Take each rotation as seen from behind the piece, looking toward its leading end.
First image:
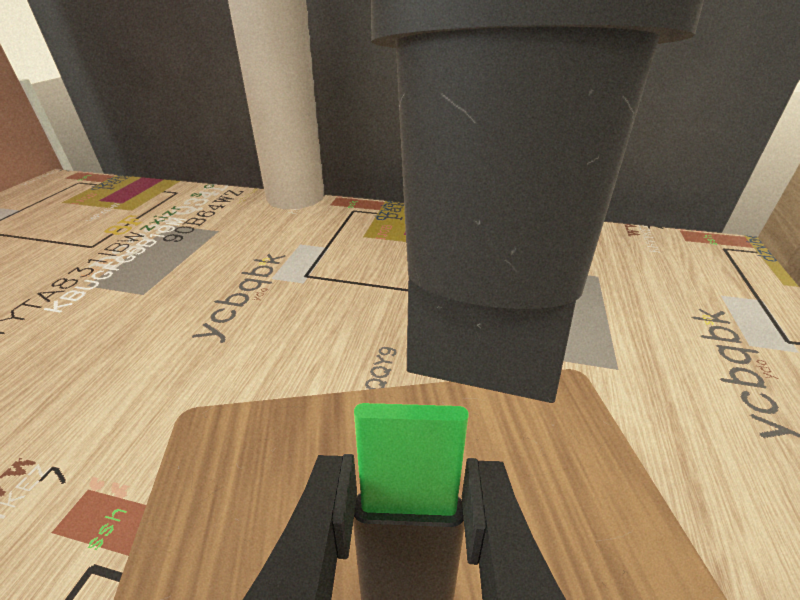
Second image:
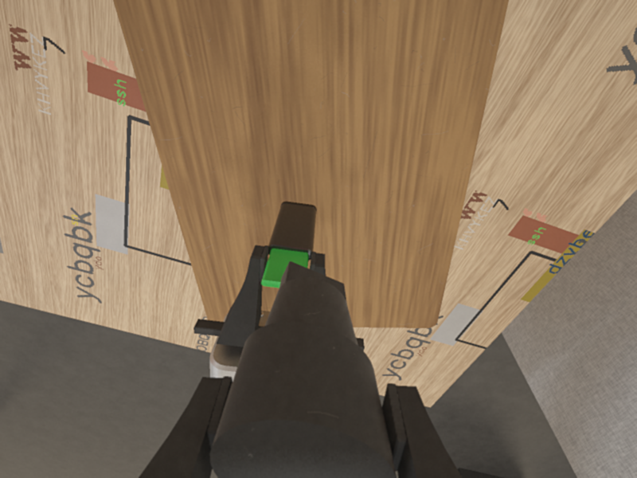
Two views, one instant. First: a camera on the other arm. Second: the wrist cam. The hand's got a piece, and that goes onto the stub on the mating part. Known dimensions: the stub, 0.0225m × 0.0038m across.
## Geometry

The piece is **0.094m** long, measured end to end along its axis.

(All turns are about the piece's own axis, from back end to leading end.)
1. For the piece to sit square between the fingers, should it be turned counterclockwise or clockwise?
counterclockwise
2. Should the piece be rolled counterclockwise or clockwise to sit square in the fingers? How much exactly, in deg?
counterclockwise, 22 degrees
